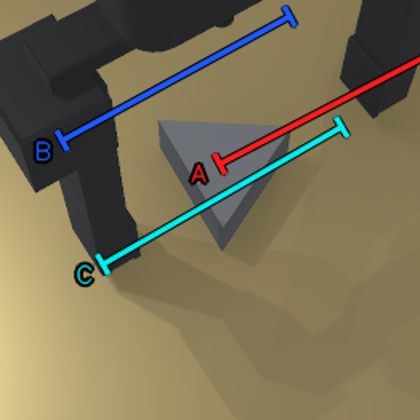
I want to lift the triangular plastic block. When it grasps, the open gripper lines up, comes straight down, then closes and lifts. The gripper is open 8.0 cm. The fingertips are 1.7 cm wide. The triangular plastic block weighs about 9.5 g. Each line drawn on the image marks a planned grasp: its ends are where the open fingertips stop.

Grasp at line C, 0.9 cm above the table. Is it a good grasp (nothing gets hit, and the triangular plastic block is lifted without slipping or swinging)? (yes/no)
yes
